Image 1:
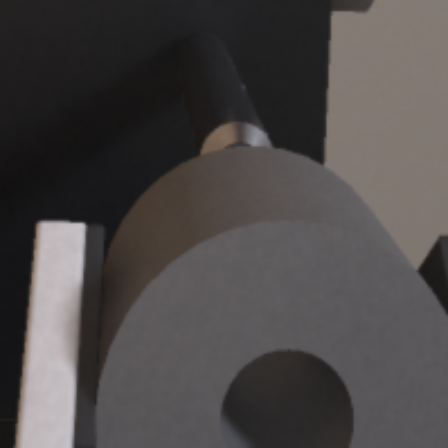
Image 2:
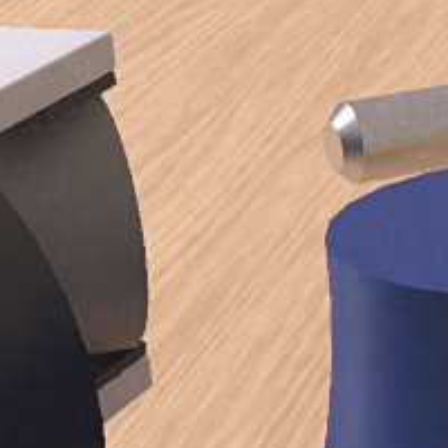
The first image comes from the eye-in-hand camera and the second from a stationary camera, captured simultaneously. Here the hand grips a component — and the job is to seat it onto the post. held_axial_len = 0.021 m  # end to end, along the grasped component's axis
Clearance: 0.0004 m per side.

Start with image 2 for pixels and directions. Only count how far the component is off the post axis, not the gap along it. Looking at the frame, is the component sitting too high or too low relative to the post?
Too low
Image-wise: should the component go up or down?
Up
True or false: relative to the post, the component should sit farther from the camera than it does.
True
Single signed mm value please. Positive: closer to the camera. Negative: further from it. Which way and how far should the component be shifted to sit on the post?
-2.0
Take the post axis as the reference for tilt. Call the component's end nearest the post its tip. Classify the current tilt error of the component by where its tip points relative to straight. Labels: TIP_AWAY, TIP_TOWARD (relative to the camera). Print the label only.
TIP_TOWARD
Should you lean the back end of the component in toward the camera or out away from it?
toward
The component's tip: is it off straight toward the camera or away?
Toward, by 3°.
